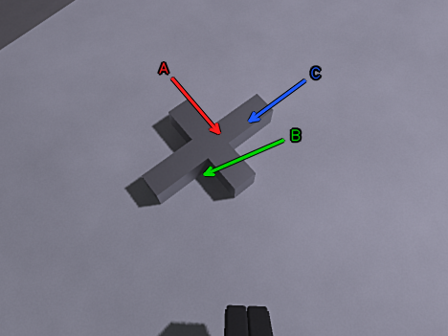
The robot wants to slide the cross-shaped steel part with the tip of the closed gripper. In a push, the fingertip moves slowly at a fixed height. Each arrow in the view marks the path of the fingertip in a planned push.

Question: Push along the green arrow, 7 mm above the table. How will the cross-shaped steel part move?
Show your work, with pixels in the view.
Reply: The push goes from [282, 140] to [205, 174].
In the view, it goes mostly left.
The center of mass is at [210, 147].
The push's line passes below the center of mass.
Pushing left, below the center of mass, turns it clockwise.
Answer: It slides, and turns clockwise by about 40° (seen from above).
